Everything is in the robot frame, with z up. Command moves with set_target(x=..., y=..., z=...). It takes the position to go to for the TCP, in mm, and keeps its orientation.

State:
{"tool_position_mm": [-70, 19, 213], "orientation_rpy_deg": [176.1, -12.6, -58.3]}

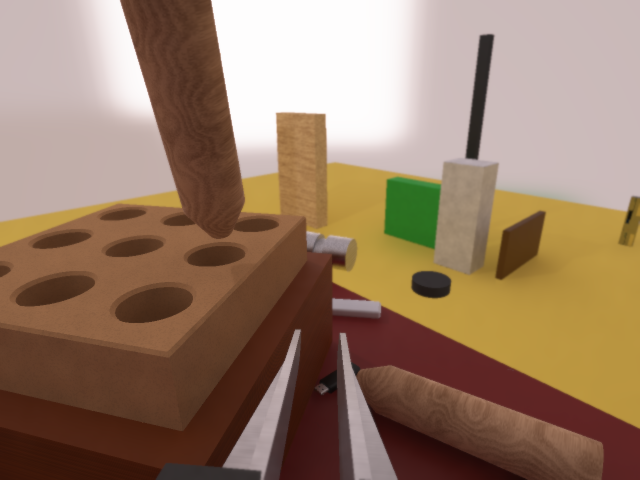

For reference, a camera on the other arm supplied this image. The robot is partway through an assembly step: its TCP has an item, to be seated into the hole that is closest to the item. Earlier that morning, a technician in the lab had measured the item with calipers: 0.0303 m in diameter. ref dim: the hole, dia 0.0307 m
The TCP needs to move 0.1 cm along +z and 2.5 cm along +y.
set_target(x=-70, y=44, z=214)
